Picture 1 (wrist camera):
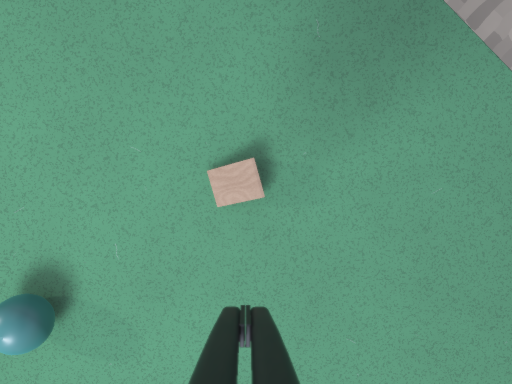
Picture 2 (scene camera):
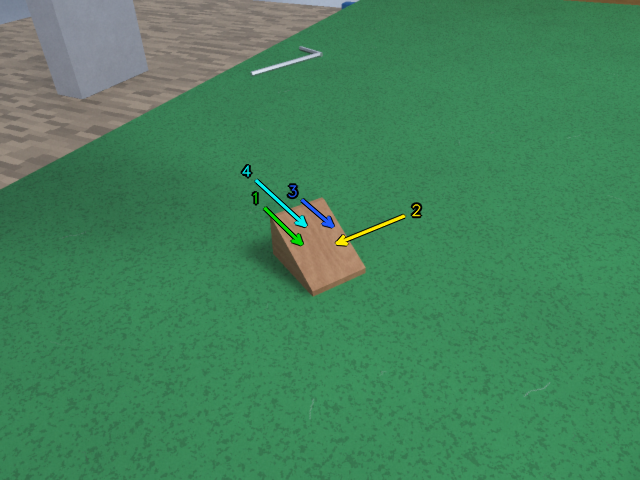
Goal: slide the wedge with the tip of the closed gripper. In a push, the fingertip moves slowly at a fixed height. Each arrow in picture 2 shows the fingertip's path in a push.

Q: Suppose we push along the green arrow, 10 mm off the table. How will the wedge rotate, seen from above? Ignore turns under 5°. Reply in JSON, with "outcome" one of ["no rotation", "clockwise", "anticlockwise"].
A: {"outcome": "anticlockwise"}
